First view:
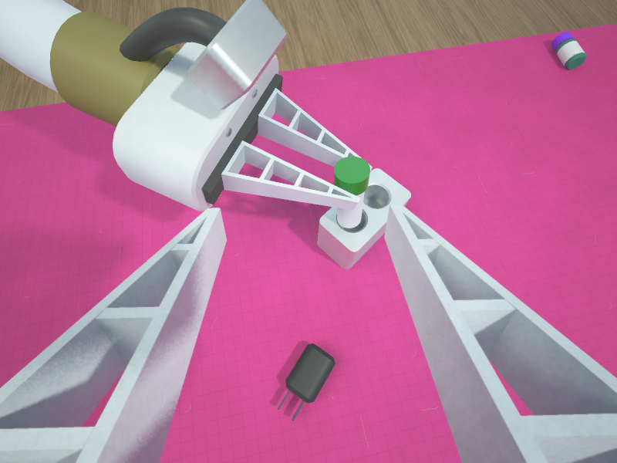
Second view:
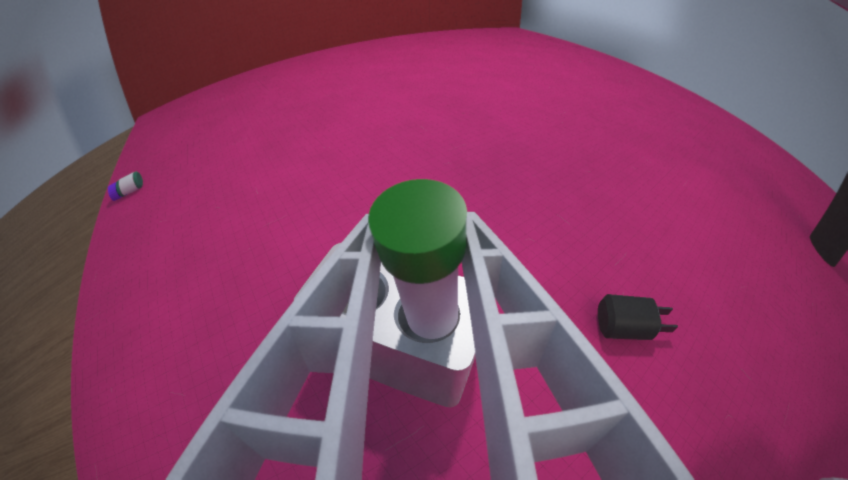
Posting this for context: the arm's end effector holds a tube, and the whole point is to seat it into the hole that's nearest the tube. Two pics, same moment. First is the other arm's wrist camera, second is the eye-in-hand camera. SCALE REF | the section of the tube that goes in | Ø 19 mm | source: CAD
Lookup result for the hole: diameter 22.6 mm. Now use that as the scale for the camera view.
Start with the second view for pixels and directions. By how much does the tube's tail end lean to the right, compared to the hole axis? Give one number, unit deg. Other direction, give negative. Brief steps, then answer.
Lower end at [432, 316]
50 mm back along its center line: [419, 231]
If it were straight, that would be at [435, 212]
The difference has a component of 14.8 px to the left
At about 3.97 px/mm, that's 14.8 / 3.97 = 3.7 mm
Its tail end leans asin(3.7 / 50) = 4° that way, so its lower end points to the right
So: -4

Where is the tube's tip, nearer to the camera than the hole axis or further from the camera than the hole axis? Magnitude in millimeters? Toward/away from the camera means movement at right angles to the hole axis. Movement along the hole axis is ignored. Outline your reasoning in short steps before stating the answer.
The second view: lower end at [432, 316], hole at [427, 313]
The first view: lower end at [348, 218], hole at [352, 218]
Let g be the gap along the axis, d the offset away from the second view's camera, and s the offset to the right in the second view
s ≈ 2.0 mm
In the second view it looks -1.0 mm out along the axis: 0.53 g + 0.85 d - 0.01 s = -1.0
In the first view it looks -2.3 mm across the axis (right is positive): 1.0 d - 0.1 s = -2.3
Solving: g = 1.5 mm, d = -2.1 mm
So: 2.1 mm nearer

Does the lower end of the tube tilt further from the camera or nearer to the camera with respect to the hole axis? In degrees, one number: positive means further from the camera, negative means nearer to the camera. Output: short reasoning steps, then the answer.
If it were straight, the tube would be seen about 32° from end-on
It's seen about 24° from end-on
Its tail end leans 32 - 24 = 8° nearer to the camera, so its lower end points further from the camera
So: 8

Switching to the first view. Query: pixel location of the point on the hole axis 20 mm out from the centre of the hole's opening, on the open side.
[355, 206]

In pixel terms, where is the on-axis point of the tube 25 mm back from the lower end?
[350, 199]

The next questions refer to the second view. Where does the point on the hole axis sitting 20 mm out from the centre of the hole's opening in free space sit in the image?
[427, 281]

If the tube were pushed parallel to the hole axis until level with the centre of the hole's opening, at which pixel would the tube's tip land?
[432, 318]

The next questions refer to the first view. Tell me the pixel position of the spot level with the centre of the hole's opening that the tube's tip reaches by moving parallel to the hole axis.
[348, 219]

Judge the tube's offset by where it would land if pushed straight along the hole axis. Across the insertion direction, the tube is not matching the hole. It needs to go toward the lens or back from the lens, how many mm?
Back from the lens, 1.8 mm.

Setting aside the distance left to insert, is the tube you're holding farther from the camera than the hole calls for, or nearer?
Nearer
